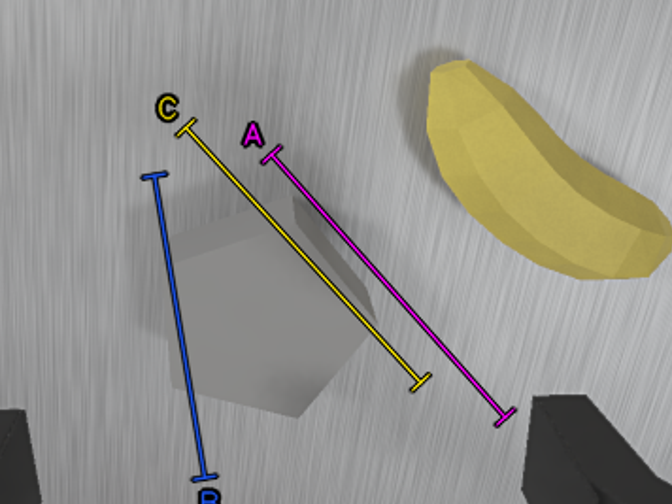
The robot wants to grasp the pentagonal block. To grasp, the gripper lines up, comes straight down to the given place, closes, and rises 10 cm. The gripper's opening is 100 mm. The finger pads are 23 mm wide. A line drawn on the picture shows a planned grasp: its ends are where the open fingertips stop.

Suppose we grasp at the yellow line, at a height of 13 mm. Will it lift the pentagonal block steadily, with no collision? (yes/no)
yes
